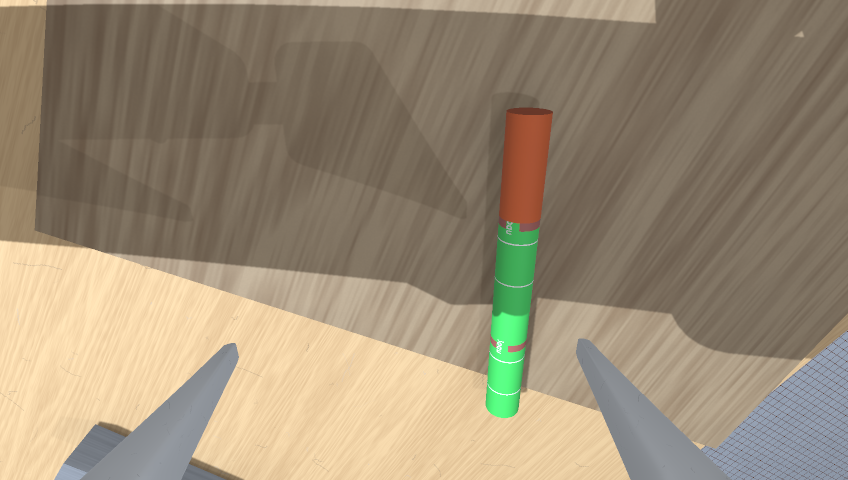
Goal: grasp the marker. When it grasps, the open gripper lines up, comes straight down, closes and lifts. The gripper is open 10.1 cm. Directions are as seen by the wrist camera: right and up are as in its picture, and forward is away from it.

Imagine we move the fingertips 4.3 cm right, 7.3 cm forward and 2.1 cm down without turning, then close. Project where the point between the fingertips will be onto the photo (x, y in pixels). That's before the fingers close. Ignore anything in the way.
[507, 355]

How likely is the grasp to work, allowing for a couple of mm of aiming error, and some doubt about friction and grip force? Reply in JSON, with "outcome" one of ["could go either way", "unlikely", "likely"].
{"outcome": "likely"}

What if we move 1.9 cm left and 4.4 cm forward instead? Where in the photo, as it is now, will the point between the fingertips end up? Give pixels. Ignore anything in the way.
[363, 321]

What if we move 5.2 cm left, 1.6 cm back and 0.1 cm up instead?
[208, 357]

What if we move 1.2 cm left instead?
[369, 348]

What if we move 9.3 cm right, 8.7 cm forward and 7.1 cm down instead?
[602, 449]
